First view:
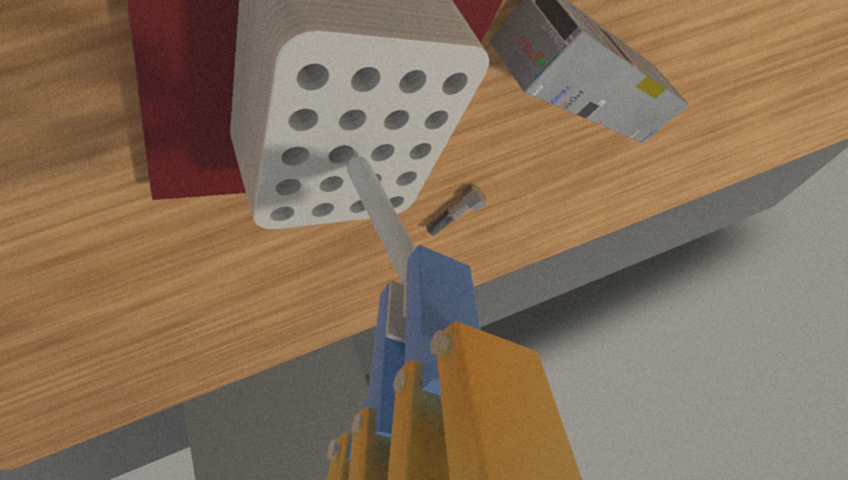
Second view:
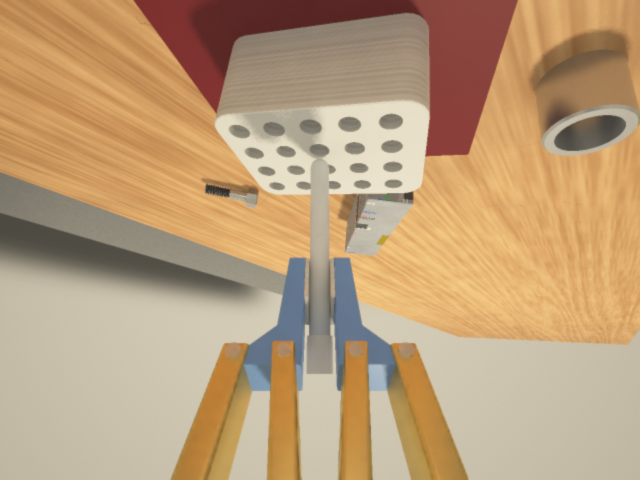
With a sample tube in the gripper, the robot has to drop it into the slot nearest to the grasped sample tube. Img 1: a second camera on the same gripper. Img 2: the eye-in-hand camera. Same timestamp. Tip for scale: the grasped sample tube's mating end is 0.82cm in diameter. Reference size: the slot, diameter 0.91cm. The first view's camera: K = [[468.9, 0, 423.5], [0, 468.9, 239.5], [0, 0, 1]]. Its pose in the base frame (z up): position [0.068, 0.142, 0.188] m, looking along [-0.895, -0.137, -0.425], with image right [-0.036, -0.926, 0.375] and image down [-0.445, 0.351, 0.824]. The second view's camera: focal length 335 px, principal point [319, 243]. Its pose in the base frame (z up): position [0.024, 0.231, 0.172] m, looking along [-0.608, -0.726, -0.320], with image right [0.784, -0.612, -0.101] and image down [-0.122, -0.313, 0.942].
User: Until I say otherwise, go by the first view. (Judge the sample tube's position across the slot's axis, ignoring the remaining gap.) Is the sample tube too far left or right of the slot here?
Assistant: right

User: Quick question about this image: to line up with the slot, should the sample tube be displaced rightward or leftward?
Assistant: It should be displaced leftward.

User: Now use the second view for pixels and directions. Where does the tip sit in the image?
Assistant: [319, 160]

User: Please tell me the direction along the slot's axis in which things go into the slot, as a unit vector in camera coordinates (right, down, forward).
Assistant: [0.10, -0.94, 0.32]

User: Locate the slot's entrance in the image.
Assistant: [319, 150]

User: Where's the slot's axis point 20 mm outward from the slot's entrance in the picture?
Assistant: [314, 190]

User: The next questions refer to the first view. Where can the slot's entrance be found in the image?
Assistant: [341, 154]

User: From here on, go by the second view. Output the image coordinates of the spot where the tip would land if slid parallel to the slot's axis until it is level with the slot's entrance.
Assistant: [320, 155]

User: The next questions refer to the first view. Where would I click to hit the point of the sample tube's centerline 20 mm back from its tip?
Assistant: [376, 202]

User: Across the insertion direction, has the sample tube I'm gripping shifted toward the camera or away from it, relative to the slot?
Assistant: It has shifted away from the camera.

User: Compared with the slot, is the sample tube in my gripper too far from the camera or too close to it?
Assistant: It's too far from the camera.

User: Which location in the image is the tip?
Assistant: [354, 160]

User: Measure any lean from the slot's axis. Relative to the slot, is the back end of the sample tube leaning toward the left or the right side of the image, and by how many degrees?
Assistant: Toward the right side, 4 degrees

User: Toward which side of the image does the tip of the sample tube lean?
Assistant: Left

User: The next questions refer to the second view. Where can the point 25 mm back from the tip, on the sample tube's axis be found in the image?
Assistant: [319, 210]

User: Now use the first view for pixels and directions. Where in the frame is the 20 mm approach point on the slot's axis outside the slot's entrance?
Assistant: [359, 200]

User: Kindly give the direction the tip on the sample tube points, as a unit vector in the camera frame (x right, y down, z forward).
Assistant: [-0.42, -0.76, 0.49]

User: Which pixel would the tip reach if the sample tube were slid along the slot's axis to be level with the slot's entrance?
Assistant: [352, 155]

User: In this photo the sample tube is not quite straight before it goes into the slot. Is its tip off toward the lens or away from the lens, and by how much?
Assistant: Away from the lens, 5°

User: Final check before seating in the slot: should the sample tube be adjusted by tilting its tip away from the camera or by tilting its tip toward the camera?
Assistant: It should be adjusted by tilting its tip 5° toward the camera.

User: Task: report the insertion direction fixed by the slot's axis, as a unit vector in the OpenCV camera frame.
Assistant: [-0.37, -0.82, 0.43]

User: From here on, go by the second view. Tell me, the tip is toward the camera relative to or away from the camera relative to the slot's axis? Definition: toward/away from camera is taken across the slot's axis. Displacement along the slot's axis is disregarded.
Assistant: Away

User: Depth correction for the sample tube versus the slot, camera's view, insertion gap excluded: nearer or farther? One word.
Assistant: nearer
